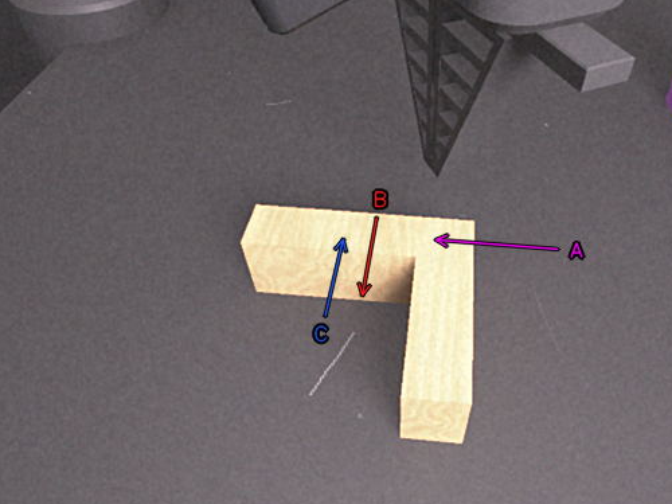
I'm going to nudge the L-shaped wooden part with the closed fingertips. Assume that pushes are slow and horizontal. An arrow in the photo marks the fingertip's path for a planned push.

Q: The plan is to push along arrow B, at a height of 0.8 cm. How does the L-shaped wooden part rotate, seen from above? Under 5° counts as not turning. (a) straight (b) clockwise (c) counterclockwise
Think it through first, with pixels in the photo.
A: The push goes from (376, 217) to (362, 295).
In the photo, it goes mostly down.
The center of mass is at (389, 289). Projected to the push's height, it's at (389, 299).
The push's line passes left of the center of mass.
Pushing down, left of the center of mass, turns it counterclockwise.
Answer: c
